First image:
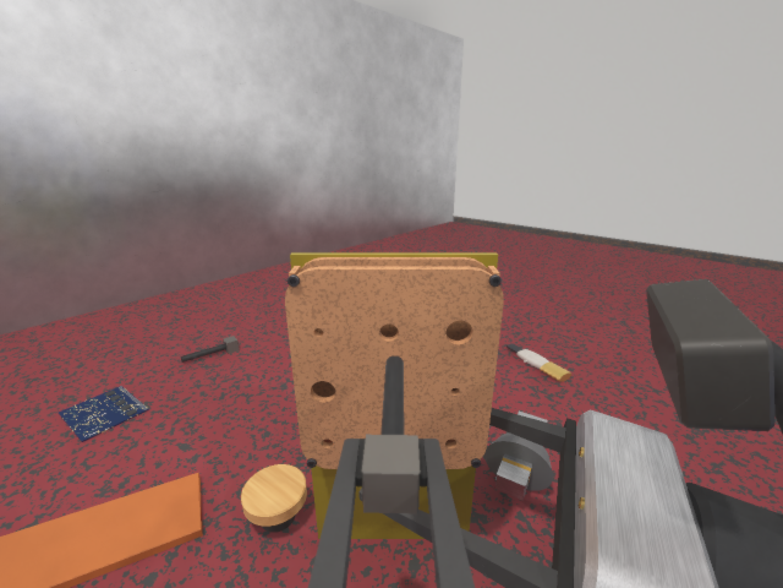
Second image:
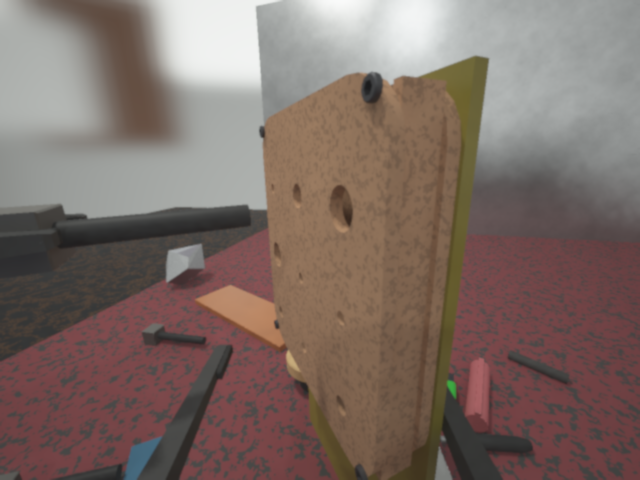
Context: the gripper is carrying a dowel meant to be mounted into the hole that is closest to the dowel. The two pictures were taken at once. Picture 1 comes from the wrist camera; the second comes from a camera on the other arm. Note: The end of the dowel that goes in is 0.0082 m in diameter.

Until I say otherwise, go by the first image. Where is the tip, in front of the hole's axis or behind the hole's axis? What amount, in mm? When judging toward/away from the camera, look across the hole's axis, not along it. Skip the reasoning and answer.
5.4 mm behind
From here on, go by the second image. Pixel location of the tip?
[248, 215]
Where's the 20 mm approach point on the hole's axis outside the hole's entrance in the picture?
[246, 199]
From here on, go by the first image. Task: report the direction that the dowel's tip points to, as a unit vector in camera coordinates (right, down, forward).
[0.02, -0.37, 0.93]
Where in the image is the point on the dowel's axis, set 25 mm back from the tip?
[393, 396]
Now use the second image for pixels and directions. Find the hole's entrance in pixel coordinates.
[297, 195]
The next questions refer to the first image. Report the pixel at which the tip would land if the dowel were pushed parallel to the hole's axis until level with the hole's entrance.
[394, 342]
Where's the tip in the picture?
[394, 363]
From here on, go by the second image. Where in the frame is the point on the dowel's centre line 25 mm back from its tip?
[173, 223]
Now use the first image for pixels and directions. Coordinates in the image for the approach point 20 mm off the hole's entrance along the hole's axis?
[388, 352]
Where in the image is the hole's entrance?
[388, 332]
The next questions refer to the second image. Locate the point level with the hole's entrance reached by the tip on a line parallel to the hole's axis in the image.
[300, 210]
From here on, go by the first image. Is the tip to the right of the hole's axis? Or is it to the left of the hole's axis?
right
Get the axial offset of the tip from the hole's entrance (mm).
20.2
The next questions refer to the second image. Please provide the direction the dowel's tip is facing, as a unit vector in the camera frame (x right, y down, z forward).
[0.92, -0.14, 0.38]
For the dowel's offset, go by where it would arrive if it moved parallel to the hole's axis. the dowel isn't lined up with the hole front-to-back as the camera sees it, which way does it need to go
back, away from the camera
